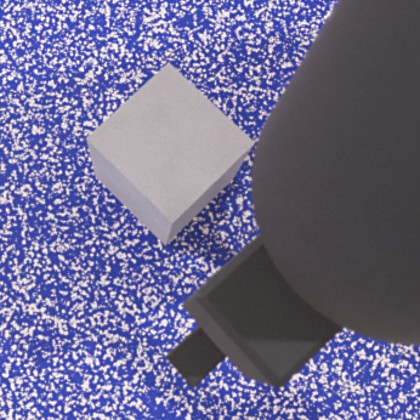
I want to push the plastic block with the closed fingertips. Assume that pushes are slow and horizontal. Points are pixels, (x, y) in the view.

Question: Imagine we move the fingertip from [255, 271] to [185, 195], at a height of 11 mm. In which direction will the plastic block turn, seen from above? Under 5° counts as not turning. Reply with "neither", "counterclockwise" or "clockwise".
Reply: neither
